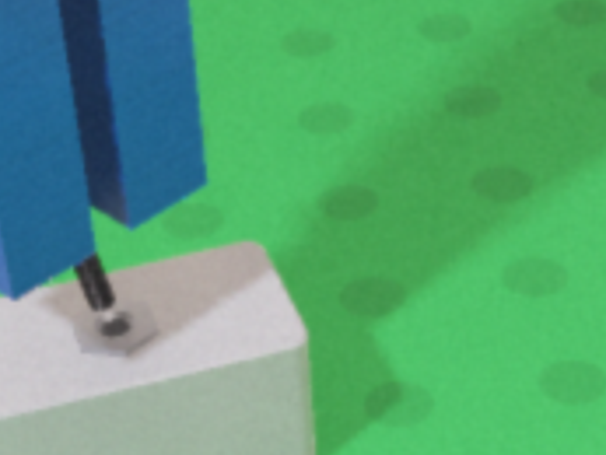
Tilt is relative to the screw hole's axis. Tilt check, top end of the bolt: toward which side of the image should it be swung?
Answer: Right
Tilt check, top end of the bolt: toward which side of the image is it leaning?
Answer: Left
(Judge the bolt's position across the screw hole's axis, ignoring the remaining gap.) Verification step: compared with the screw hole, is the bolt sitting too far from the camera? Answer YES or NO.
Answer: YES
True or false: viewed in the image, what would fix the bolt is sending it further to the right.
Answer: True
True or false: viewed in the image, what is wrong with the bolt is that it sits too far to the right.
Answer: False
